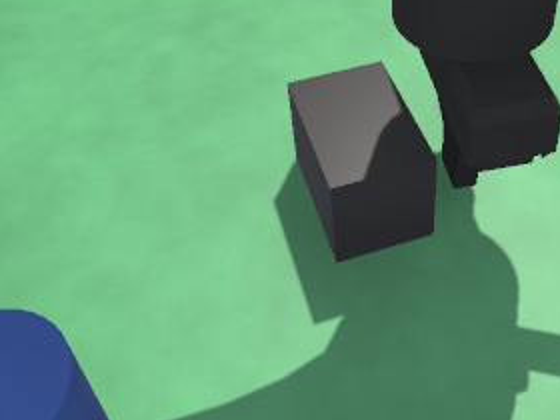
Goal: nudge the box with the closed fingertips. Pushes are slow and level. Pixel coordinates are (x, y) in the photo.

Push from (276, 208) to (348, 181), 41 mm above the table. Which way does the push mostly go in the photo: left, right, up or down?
right

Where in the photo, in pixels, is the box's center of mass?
(359, 158)

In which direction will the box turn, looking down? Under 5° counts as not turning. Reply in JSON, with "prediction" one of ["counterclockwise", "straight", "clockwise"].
{"prediction": "counterclockwise"}
